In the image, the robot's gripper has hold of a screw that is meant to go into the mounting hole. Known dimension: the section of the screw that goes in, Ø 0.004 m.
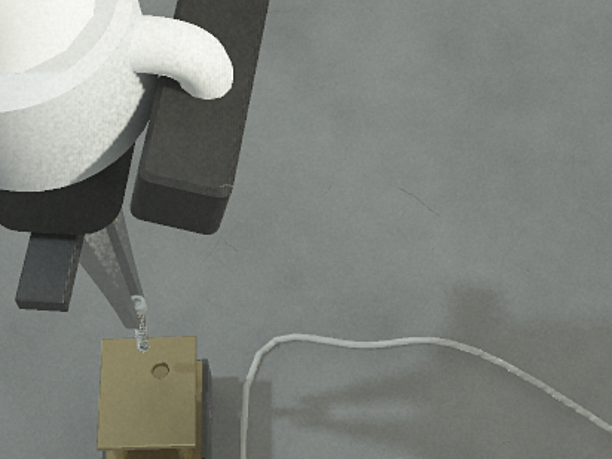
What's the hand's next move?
Swing the screw's rear end 3 degrees left, pivoting on its leading end. Move the screw 0.0034 m right and 0.0017 m towards the camera. Then slide it straight in.
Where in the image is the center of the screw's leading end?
(143, 347)
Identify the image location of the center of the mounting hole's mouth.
(159, 370)
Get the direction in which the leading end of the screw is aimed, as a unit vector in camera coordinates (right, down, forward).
[0.03, 0.54, 0.84]
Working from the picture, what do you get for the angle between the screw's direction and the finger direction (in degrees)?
7
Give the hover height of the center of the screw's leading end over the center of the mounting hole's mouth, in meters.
0.0165
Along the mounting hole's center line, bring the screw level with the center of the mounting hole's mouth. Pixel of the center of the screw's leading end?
(149, 368)
